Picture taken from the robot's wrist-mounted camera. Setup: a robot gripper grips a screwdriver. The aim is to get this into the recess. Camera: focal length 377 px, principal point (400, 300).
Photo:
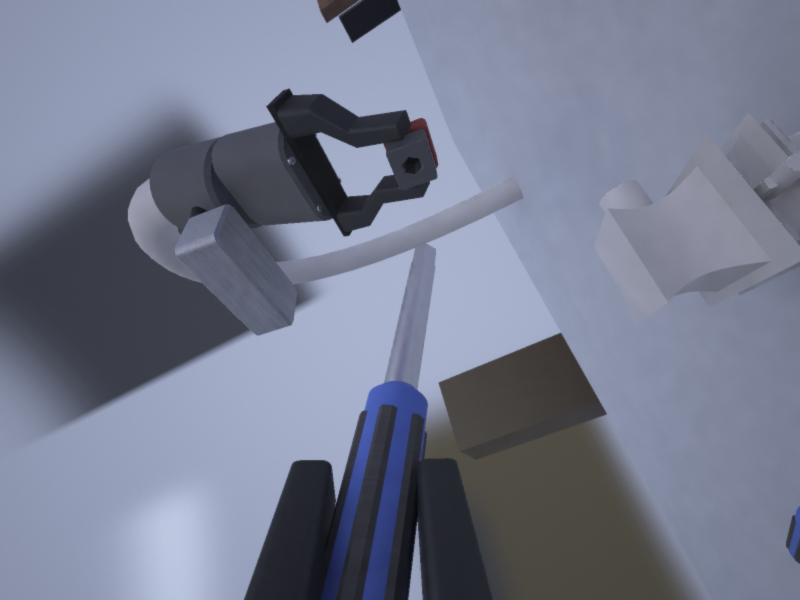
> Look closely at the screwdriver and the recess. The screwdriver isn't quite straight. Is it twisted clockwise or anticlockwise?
clockwise
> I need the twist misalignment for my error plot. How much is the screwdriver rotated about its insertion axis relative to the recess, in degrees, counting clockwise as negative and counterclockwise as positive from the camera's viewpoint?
-19°
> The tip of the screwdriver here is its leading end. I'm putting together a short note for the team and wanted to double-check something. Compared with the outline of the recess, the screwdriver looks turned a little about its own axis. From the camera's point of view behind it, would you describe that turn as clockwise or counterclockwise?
Clockwise
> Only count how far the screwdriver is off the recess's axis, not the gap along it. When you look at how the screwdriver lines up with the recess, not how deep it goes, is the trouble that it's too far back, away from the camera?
Yes
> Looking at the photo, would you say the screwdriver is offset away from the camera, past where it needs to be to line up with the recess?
Yes
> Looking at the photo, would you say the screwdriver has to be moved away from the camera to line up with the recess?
No
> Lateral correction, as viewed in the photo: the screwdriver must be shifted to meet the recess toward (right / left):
Left
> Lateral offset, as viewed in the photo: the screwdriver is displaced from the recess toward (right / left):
Right
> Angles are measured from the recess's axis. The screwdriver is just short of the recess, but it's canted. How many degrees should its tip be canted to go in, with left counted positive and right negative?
+9°
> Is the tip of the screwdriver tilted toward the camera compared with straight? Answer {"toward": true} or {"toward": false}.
{"toward": false}
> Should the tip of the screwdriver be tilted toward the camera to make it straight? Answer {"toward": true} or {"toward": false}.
{"toward": true}
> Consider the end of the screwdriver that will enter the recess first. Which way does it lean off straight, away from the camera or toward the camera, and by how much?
Away from the camera, 6°
